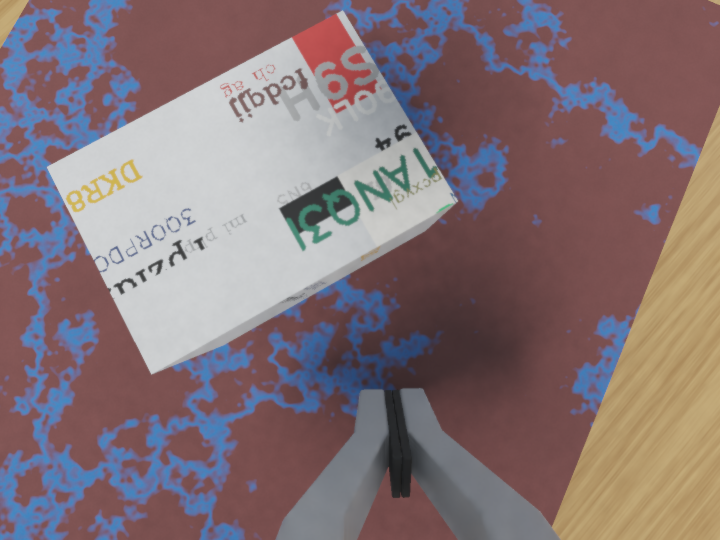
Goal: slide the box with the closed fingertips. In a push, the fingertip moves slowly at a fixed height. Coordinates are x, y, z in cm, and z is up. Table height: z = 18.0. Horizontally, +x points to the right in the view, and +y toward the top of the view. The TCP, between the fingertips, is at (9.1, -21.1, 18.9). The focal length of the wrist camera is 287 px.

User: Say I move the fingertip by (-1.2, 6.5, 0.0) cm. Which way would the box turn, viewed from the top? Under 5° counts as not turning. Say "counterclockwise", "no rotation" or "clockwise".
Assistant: counterclockwise

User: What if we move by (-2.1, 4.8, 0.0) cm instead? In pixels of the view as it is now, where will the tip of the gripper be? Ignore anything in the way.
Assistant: (332, 272)

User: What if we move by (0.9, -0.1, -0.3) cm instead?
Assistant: (415, 408)

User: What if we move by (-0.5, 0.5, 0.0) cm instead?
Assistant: (376, 392)
